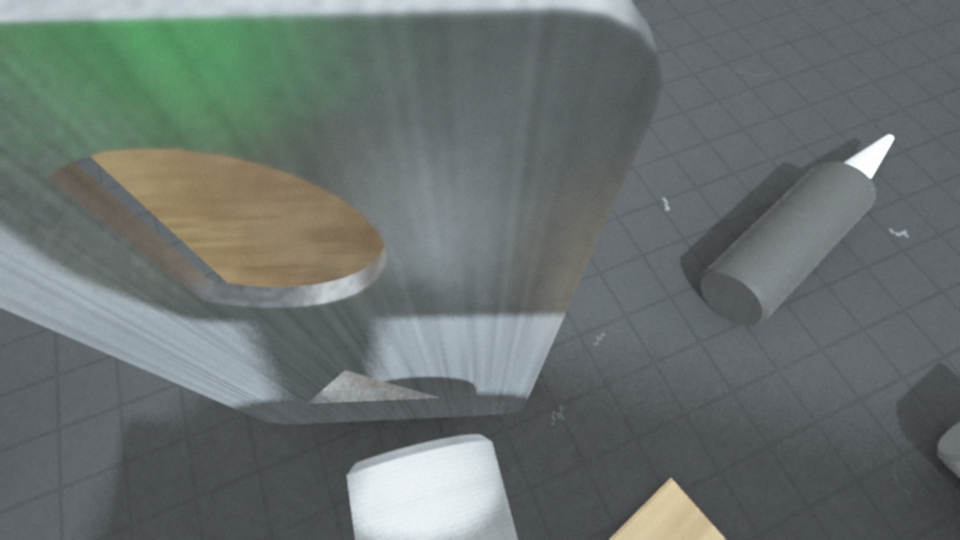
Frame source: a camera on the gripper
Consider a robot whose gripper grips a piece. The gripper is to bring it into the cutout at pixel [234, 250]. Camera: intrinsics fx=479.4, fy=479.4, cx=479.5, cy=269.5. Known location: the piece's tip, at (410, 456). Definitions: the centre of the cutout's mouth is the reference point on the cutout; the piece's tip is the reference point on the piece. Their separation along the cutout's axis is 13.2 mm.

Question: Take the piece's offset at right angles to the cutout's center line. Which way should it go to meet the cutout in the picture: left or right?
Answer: Left
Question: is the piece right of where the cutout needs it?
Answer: yes
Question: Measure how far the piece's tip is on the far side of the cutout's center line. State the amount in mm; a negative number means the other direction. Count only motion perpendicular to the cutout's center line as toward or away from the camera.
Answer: 34.5
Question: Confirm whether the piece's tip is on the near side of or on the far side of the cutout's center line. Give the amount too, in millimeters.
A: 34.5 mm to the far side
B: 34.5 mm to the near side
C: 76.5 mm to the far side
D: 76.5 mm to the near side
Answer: A
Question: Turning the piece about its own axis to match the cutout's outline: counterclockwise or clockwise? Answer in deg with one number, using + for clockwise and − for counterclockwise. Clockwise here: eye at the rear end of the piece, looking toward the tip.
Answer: 1
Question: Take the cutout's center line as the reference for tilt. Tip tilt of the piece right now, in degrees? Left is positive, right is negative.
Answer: +12°
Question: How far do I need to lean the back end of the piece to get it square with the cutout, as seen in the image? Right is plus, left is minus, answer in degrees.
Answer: -12°
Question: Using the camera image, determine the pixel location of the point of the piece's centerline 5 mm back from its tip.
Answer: (417, 493)
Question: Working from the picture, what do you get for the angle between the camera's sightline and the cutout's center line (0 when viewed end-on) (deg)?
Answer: 63
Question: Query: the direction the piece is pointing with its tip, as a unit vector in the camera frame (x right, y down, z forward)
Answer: [-0.26, -0.87, 0.42]
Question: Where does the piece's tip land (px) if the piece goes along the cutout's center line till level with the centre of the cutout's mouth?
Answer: (411, 367)
